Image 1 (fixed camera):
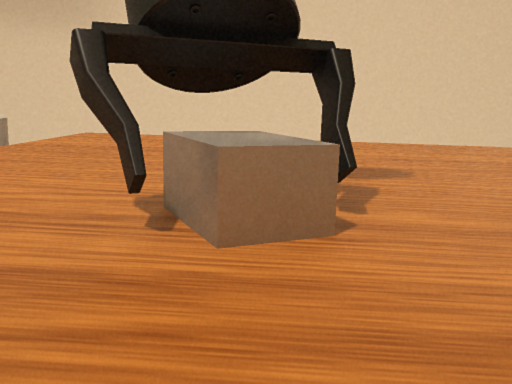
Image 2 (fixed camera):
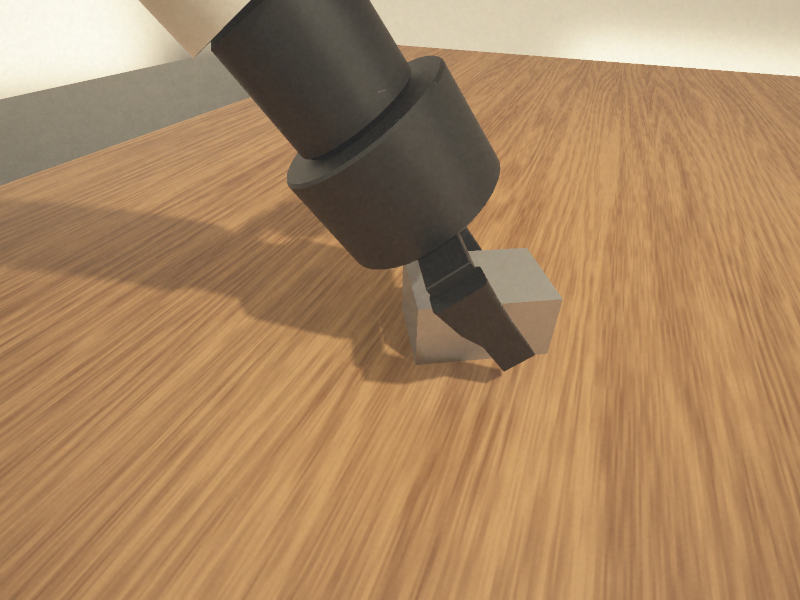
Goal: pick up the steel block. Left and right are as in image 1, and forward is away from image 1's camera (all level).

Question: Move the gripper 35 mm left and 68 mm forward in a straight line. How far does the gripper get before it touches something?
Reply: All the way
